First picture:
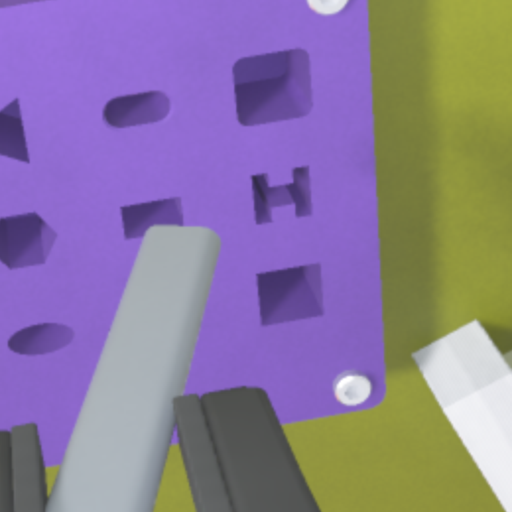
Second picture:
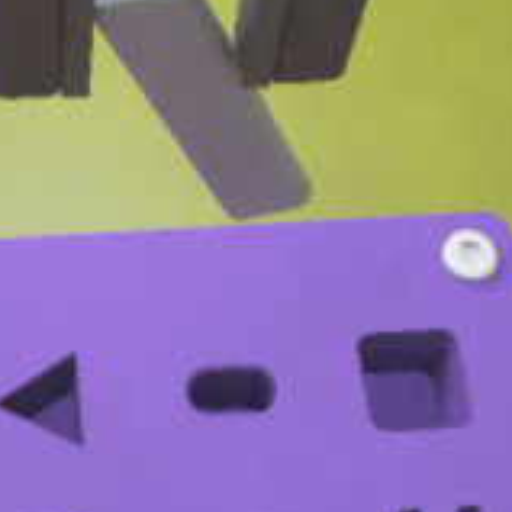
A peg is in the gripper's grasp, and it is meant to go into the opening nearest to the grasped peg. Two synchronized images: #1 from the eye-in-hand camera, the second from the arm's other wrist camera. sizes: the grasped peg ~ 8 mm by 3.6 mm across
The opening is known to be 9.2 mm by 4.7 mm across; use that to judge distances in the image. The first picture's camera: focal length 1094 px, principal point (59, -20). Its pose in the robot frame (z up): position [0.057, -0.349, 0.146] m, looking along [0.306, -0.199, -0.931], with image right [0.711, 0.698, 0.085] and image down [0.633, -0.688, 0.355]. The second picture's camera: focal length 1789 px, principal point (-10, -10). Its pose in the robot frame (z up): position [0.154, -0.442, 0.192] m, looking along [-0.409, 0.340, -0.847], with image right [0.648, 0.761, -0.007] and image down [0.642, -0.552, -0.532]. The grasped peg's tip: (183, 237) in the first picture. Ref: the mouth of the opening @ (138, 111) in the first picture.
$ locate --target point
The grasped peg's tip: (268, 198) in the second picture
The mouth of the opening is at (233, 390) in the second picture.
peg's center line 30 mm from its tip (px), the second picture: (167, 36)
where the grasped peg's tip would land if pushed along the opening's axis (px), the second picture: (224, 349)
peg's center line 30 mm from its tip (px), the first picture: (114, 458)
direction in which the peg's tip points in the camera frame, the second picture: [0.37, 0.49, 0.79]

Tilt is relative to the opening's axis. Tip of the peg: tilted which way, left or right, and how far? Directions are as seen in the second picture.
20° to the right
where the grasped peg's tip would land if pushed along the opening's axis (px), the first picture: (132, 82)
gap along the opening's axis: 36.3 mm
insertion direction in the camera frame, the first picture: [-0.08, -0.36, 0.93]

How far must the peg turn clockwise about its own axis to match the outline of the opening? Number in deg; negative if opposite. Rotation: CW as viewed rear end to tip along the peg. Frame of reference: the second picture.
0

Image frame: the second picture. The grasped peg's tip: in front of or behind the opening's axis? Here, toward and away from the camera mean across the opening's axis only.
behind

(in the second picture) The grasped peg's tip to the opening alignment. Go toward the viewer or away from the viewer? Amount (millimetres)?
toward, 3.9 mm

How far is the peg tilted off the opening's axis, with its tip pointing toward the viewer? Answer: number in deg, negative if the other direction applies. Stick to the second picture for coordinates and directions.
-8
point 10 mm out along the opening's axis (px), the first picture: (149, 147)
